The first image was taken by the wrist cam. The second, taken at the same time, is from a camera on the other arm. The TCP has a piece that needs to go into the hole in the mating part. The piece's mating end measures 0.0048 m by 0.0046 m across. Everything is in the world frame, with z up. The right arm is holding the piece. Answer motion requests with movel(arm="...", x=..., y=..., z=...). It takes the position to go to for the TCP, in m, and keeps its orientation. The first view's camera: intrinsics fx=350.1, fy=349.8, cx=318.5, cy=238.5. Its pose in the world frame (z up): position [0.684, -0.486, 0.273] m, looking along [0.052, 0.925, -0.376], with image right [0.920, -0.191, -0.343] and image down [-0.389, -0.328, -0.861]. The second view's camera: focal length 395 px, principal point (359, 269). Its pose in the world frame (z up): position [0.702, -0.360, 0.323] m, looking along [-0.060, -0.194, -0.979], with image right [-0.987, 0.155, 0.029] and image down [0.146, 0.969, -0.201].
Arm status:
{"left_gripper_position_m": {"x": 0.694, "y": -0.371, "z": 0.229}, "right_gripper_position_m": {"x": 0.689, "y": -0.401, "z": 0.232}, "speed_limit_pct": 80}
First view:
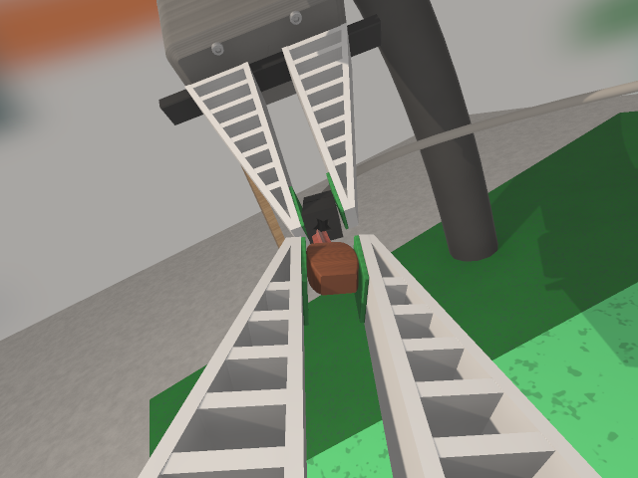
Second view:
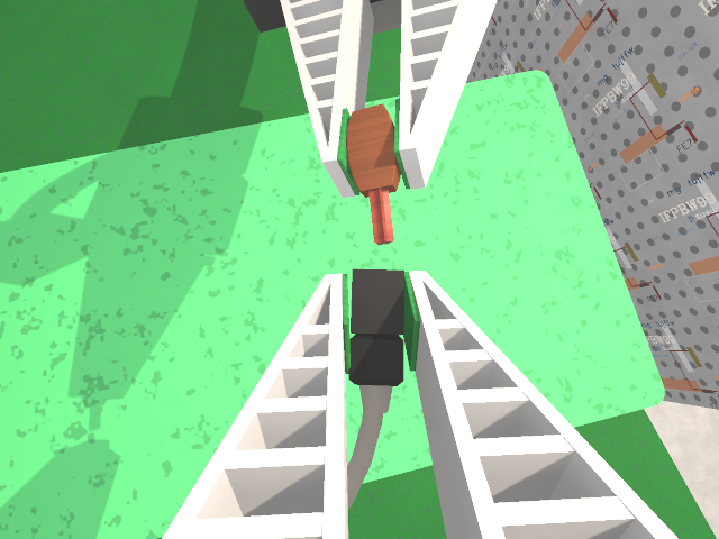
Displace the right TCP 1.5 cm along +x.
movel(arm="right", x=0.704, y=-0.401, z=0.232)
